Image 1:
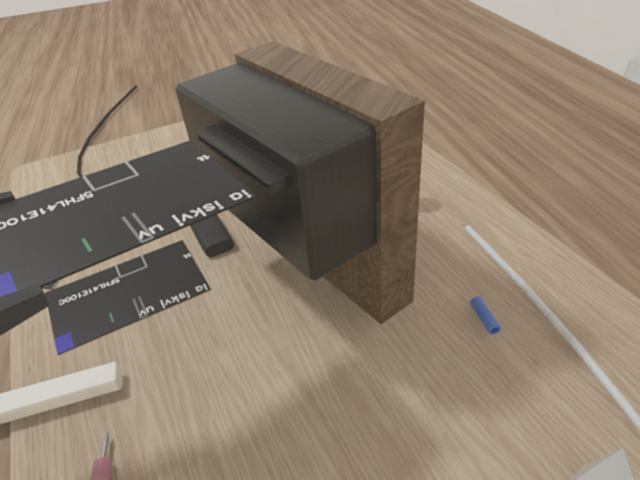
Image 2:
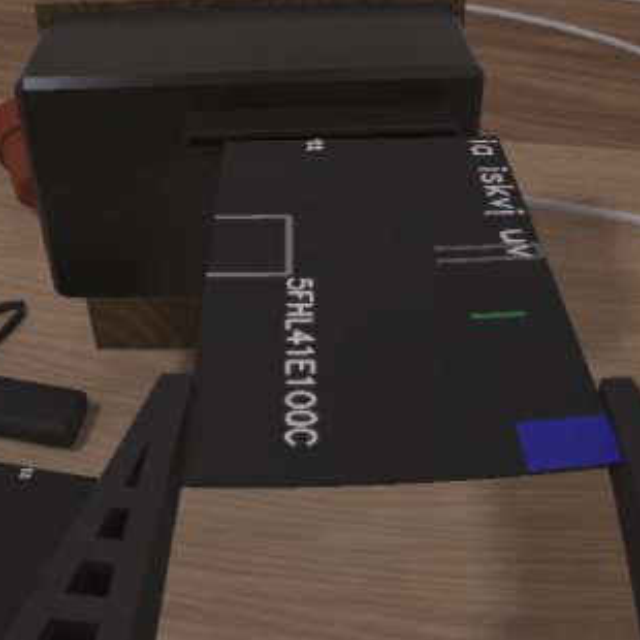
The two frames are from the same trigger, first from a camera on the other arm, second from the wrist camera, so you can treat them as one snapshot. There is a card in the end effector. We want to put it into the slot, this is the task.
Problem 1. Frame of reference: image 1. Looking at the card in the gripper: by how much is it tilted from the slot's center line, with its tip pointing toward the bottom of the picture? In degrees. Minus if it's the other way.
+3
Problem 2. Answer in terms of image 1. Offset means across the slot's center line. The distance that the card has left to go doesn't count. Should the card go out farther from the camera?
Yes
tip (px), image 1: [220, 166]
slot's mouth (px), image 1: [230, 160]
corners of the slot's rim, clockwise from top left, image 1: [198, 135], [267, 185], [268, 189], [199, 139]
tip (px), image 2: [362, 140]
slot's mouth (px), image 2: [322, 139]
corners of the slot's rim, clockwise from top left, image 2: [190, 139], [451, 130], [451, 138], [191, 147]
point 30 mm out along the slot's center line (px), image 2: [331, 225]
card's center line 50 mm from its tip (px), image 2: [383, 299]
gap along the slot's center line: 7.9 mm
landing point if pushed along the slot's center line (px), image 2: [359, 120]
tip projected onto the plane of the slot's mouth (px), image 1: [238, 158]
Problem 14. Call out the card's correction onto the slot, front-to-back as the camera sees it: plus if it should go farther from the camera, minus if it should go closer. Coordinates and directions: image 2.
+3.1 mm
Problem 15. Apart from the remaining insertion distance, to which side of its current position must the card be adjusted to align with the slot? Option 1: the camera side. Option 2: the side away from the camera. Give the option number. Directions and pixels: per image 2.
2
